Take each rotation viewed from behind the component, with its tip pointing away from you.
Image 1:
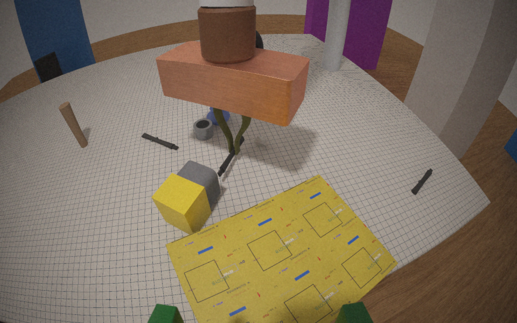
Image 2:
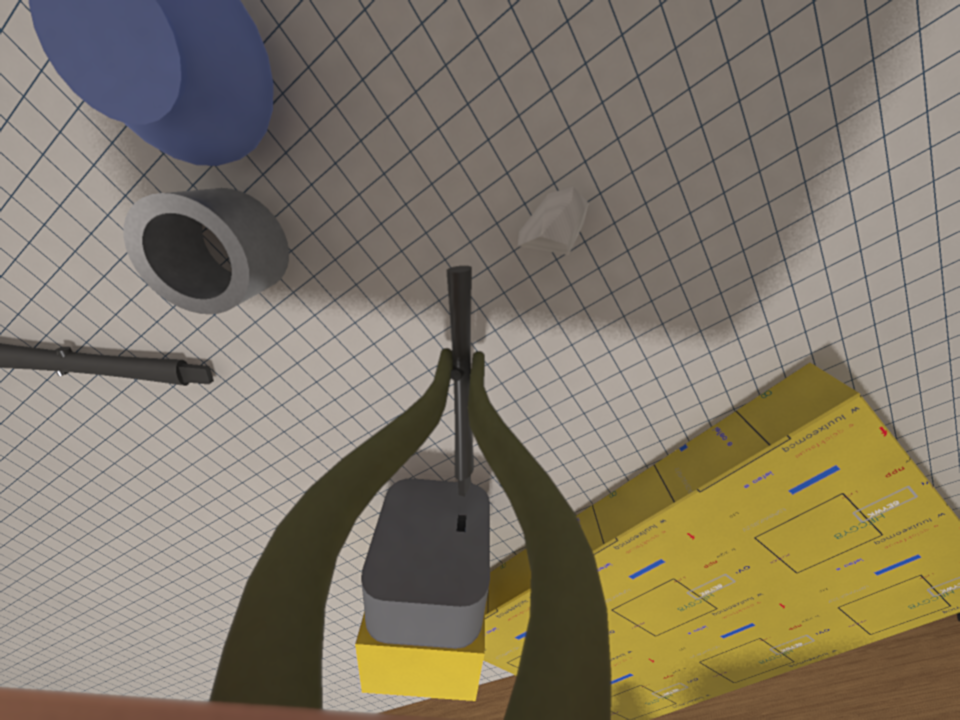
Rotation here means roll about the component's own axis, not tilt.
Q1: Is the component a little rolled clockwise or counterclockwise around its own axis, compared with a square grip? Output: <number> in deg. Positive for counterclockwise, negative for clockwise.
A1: -18
